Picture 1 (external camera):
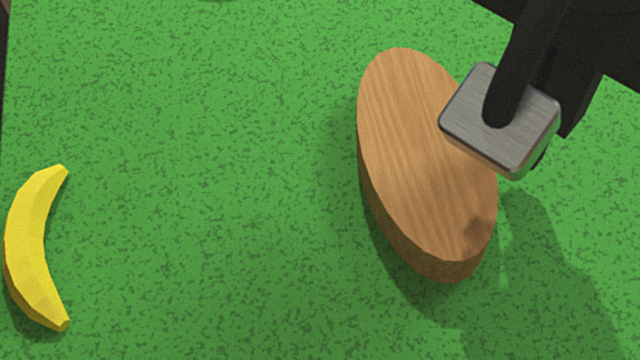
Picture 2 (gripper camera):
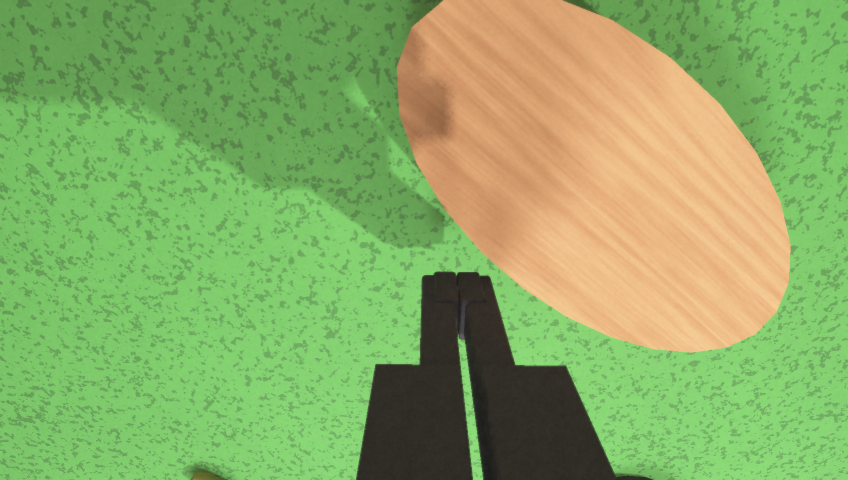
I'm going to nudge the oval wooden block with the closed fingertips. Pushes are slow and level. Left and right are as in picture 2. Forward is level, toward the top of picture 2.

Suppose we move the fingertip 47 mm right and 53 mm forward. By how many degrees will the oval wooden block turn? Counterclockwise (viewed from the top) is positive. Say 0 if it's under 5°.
-22

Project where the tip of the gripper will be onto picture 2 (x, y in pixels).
[605, 152]

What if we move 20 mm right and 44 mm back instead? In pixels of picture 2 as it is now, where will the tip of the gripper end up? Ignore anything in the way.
[499, 378]

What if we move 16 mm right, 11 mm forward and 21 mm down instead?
[491, 242]

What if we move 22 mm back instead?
[453, 337]

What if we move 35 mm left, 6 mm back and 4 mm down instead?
[366, 299]

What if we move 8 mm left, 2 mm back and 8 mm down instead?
[434, 283]

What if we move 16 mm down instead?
[453, 269]

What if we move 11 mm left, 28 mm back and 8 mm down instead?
[426, 334]
